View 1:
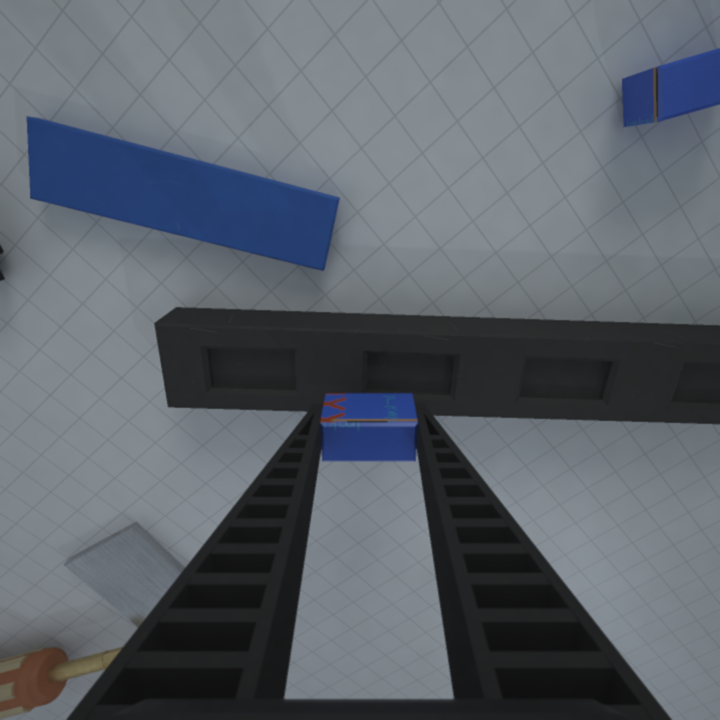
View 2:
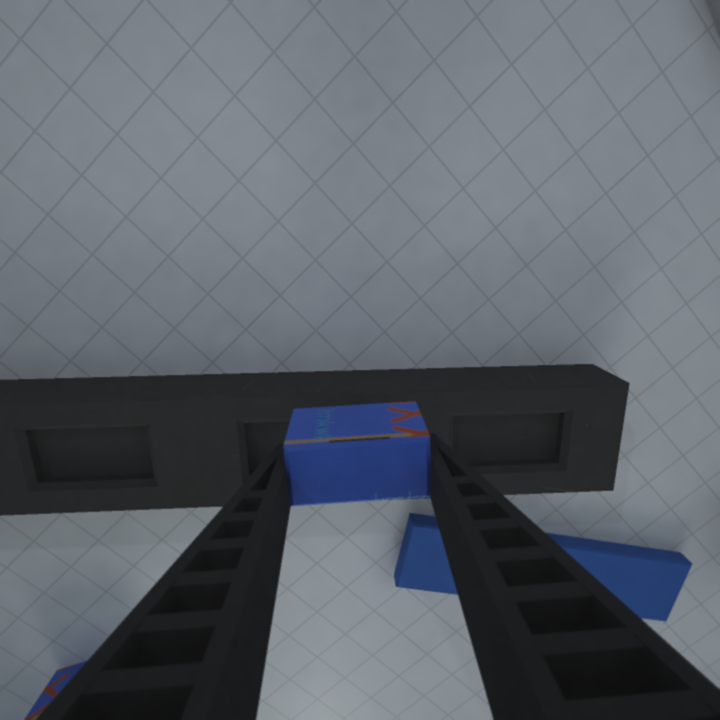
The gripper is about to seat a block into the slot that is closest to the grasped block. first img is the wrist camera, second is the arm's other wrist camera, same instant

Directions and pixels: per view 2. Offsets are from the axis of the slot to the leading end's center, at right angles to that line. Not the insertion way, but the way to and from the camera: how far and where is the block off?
10.4 mm too close to the camera
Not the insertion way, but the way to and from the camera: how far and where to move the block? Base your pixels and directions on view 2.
10.4 mm farther from the camera
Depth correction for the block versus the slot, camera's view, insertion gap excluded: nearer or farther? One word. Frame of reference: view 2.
farther
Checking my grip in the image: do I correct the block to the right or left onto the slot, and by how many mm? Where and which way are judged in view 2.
Left, 12.8 mm
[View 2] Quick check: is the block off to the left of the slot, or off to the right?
It's off to the right.
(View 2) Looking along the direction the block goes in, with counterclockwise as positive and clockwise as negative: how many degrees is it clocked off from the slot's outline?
2°
